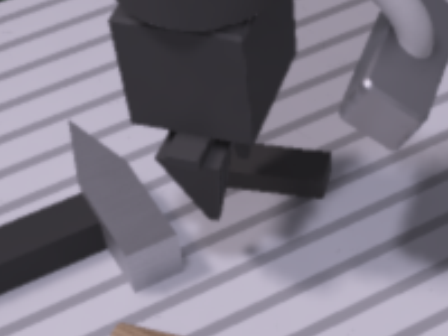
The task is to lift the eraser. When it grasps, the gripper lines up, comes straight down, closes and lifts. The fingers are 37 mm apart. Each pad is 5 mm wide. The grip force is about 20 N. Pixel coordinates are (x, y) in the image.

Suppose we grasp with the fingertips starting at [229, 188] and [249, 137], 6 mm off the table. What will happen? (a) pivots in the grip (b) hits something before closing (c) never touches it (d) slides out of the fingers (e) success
e
